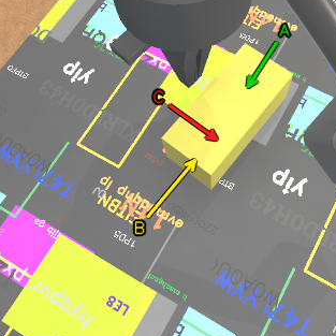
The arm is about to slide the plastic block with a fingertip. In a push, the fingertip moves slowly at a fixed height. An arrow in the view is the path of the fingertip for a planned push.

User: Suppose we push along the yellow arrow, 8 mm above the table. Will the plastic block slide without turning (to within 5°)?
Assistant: Yes
